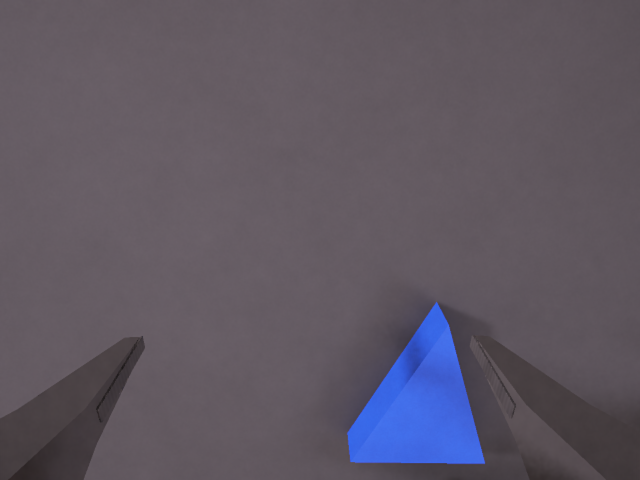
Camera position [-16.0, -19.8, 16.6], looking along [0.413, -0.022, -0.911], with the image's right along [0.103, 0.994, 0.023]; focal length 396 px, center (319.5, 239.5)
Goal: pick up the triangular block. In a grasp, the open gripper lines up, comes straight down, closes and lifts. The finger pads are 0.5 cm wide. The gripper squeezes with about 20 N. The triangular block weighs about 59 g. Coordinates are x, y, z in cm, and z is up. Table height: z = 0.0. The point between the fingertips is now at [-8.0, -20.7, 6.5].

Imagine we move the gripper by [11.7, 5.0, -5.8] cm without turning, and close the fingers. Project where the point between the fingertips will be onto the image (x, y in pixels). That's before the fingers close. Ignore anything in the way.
[421, 431]

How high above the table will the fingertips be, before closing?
0.7 cm

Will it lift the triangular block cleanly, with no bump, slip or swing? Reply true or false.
true
